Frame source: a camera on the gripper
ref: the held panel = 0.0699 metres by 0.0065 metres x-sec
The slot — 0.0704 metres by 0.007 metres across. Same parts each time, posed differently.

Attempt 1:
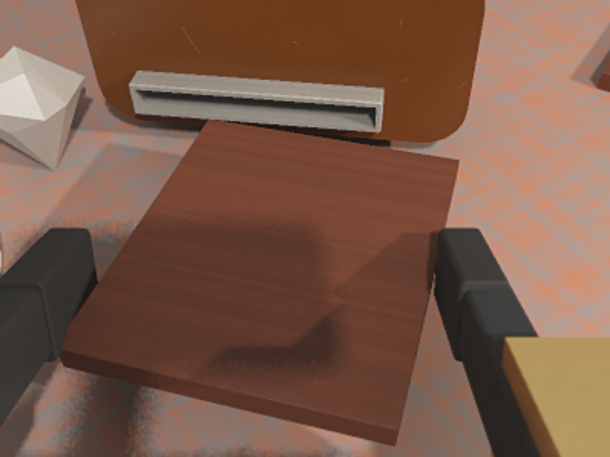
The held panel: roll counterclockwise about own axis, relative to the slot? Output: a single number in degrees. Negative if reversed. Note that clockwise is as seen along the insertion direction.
0

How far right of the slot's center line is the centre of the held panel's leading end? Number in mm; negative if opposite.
+23
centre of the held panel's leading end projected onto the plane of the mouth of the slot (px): x=336, y=118
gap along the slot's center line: 14 mm

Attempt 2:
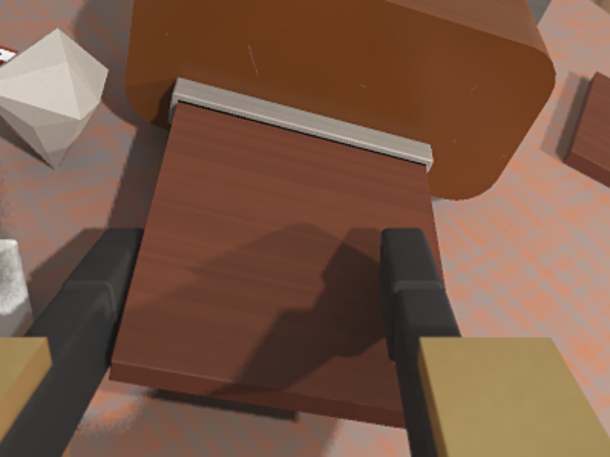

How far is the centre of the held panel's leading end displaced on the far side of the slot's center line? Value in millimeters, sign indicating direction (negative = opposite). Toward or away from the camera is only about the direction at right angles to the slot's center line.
0

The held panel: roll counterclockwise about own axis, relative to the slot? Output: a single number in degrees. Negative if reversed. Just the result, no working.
0

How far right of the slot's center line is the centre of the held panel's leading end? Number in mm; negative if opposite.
0
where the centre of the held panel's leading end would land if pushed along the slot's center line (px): x=303, y=142
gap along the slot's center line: 1 mm

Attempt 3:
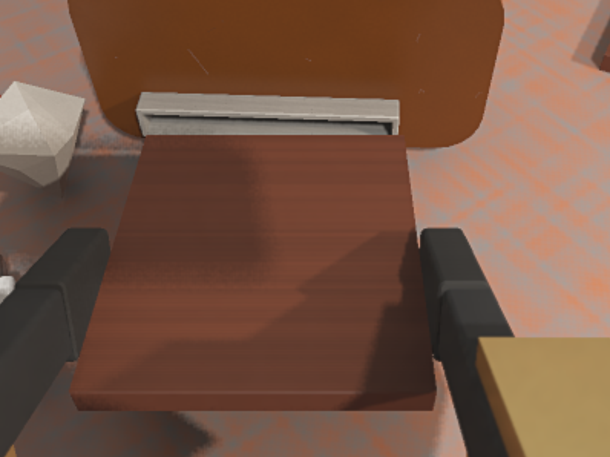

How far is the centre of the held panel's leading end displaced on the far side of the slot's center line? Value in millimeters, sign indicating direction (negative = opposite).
-1

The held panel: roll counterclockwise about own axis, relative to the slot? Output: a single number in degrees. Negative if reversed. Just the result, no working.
0

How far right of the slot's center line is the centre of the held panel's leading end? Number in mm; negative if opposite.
+3
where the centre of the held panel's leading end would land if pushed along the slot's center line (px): x=278, y=125
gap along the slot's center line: 8 mm

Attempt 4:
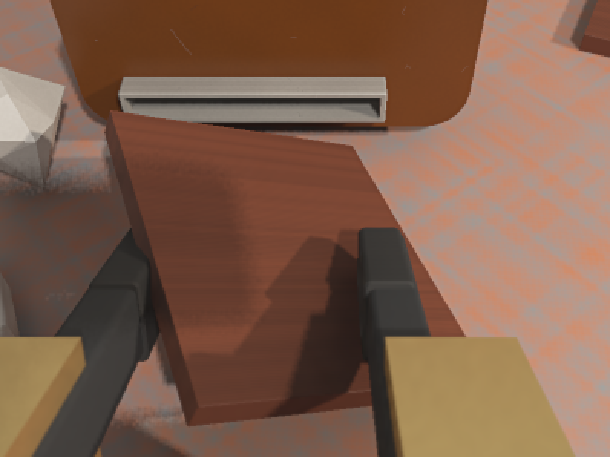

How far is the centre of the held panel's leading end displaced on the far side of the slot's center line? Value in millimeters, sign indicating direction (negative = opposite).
+1

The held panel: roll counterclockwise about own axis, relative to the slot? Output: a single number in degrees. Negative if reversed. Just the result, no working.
-26

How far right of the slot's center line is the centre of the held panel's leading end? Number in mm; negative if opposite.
-3
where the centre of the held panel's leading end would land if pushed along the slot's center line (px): x=243, y=109
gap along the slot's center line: 13 mm

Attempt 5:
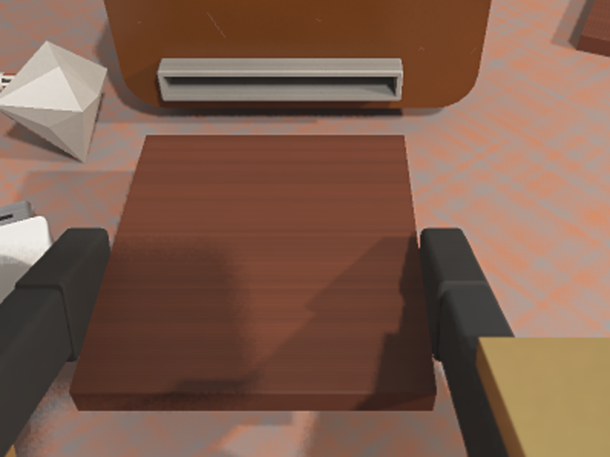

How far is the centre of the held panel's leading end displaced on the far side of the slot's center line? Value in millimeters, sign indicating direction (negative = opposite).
0

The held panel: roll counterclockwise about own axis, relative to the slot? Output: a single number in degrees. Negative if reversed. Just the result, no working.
0

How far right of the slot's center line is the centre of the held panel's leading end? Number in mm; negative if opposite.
0
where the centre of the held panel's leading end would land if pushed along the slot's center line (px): x=280, y=86
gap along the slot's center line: 29 mm

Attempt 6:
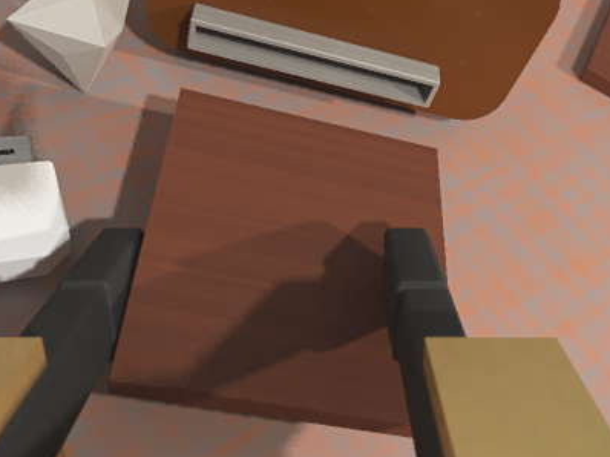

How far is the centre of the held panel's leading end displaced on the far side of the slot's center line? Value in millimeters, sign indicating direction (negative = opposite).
0

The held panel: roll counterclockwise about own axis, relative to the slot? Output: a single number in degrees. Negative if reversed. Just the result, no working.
0

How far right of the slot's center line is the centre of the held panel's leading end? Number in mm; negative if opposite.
0
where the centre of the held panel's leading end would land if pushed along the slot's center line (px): x=315, y=66
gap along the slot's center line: 26 mm

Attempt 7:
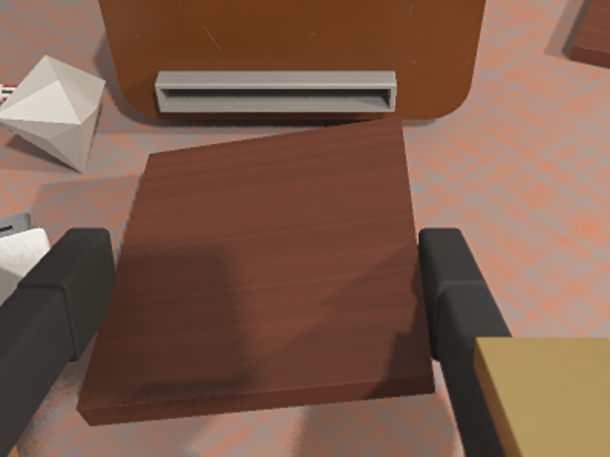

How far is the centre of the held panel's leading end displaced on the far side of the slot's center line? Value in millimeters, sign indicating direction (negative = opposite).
-5

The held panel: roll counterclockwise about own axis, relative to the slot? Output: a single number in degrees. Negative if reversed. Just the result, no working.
+10

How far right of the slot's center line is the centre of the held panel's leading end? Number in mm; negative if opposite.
+1
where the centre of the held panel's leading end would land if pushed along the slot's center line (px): x=279, y=86
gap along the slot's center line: 29 mm

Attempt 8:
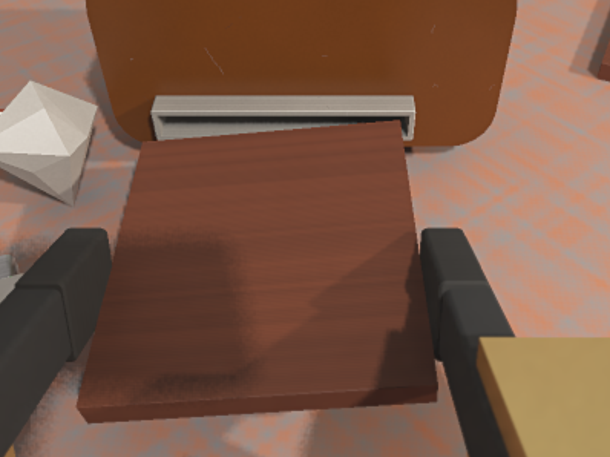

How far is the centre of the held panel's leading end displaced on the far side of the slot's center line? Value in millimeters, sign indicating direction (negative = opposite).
-1

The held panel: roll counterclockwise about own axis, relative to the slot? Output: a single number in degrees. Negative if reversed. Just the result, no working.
+5

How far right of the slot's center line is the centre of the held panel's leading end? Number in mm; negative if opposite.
-3
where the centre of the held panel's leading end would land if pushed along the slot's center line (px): x=273, y=123
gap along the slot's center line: 8 mm
